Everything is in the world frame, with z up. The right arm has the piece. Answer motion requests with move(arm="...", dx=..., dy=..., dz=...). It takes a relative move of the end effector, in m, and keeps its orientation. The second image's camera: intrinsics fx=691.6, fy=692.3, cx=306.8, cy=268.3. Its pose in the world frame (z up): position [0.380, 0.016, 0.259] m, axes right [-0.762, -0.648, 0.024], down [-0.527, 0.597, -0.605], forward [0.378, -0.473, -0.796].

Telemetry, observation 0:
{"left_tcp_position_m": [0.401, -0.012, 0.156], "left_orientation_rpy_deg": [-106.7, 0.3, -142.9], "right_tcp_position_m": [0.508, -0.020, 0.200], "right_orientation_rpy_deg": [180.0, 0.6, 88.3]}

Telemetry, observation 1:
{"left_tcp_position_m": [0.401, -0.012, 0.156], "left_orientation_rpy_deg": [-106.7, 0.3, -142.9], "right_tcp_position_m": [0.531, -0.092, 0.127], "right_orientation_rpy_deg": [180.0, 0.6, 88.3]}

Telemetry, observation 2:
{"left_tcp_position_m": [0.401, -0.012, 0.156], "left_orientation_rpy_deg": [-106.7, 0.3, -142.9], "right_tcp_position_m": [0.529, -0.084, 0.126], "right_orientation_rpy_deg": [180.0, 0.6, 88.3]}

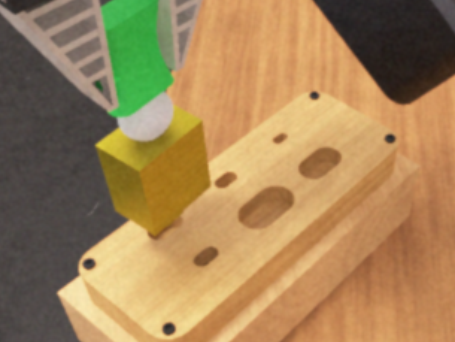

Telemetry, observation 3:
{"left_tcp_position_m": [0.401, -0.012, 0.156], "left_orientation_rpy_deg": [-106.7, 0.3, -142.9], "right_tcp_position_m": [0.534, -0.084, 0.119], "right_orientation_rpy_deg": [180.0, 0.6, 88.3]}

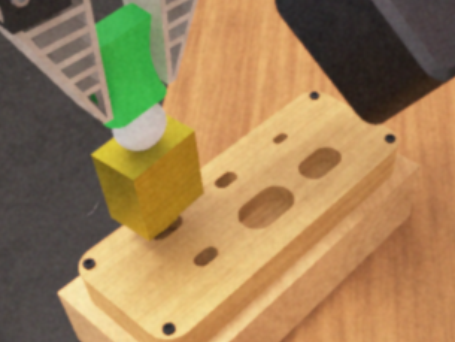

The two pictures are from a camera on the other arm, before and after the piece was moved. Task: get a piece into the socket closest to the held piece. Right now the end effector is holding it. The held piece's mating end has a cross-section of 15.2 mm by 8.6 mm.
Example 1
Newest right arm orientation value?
[180.0, 0.6, 88.3]

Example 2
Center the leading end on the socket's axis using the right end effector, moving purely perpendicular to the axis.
move(arm="right", dx=0.001, dy=-0.002, dz=0.000)

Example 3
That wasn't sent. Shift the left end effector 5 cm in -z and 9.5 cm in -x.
move(arm="left", dx=-0.095, dy=0.000, dz=-0.050)
